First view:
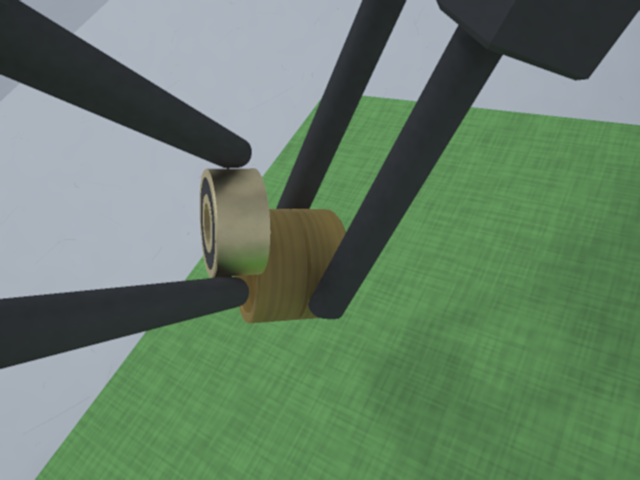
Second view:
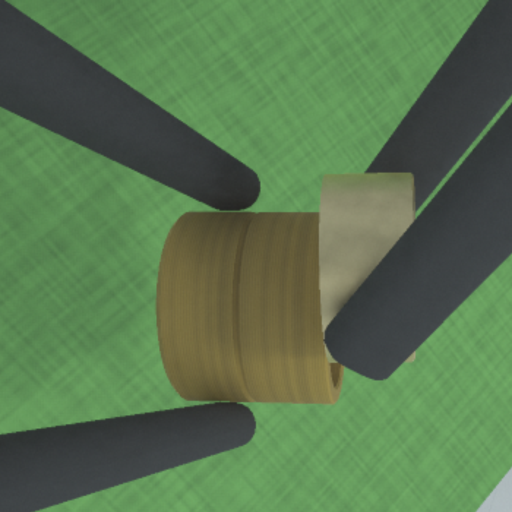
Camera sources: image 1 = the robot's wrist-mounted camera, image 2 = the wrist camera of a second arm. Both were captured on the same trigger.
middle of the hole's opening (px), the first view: (244, 265)
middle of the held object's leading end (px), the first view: (255, 221)
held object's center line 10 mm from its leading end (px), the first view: (211, 223)
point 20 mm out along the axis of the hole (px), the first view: (164, 268)
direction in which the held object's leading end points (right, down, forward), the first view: [0.93, -0.06, 0.36]
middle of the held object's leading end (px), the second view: (328, 269)
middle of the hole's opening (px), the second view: (338, 309)
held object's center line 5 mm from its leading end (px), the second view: (366, 269)
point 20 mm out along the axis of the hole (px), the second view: (467, 310)
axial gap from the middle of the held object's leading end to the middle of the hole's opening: 1 mm
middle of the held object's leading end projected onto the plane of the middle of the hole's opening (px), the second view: (323, 269)
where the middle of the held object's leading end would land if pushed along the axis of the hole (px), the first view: (258, 221)
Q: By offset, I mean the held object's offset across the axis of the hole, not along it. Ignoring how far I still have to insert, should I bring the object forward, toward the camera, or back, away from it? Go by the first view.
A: I should bring it back.
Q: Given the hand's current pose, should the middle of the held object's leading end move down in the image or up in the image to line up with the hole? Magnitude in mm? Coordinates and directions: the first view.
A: down, 11 mm
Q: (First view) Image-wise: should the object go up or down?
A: Down
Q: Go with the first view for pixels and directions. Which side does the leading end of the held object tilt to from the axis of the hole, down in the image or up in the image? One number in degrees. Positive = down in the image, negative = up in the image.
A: -2.7
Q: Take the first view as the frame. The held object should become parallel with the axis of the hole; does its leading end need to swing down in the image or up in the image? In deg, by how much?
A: down, 2.7°
